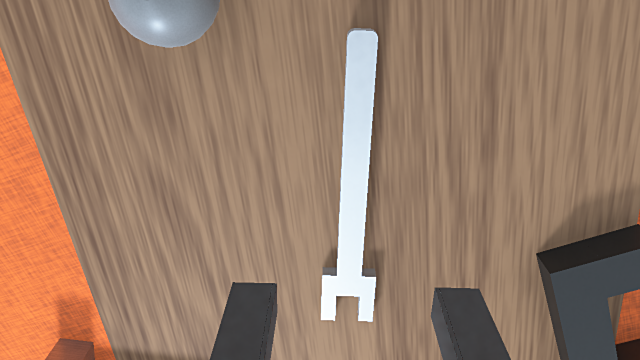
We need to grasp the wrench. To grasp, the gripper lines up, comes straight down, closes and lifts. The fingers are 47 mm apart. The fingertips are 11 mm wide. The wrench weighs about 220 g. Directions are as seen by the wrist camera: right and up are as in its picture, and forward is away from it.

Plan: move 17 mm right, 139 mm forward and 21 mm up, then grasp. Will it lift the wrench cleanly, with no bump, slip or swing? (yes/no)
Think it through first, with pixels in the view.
Open fingertips: (326, 204) and (406, 206)
Their height above the table: 5 mm
Way in: clear.
The fingers overlap it by 4 mm from their tips.
Width at the pads: 15 mm
Once gripped, the pads press on it head-on.
Weight: about 220 g
Center of mass: (352, 204), 1 mm horizontally from the middle of where it's gripped
The pads can hold that.
Answer: yes

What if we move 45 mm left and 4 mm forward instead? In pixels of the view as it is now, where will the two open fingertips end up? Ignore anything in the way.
(133, 294) and (284, 298)
